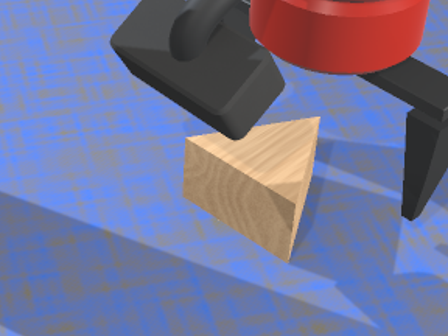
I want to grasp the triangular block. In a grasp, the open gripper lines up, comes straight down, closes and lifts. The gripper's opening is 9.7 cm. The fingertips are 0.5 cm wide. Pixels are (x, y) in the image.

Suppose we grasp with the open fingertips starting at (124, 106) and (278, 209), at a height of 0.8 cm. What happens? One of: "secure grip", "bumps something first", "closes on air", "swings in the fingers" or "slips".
bumps something first
